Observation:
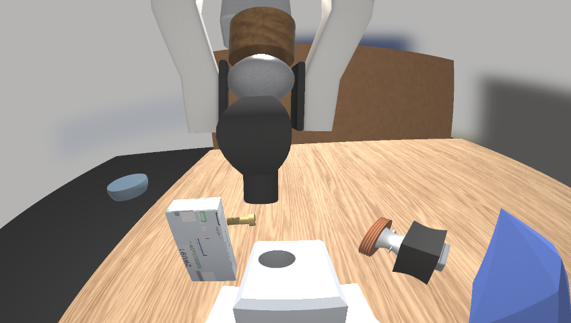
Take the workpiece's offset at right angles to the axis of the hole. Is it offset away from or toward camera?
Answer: Away

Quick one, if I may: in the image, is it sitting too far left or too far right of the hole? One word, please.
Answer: left

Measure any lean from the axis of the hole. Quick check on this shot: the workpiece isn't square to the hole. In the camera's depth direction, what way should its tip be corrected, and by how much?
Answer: Away from the camera, 3.8°

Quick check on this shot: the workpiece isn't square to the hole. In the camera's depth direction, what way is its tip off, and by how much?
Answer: Toward the camera, 3.8°

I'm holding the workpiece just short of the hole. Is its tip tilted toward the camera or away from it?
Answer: Toward the camera.
